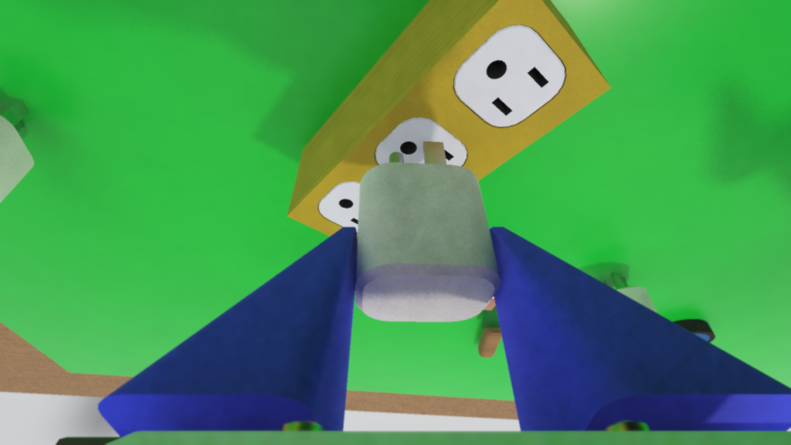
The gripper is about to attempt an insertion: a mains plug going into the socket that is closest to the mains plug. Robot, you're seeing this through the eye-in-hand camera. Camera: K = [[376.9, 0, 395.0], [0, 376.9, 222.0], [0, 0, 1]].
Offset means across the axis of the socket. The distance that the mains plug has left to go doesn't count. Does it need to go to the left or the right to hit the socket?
right

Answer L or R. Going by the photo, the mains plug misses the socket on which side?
L

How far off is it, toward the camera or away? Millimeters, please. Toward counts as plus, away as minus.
+5 mm

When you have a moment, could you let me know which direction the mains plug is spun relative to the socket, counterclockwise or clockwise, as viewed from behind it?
Counterclockwise

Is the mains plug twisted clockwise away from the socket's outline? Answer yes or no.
No
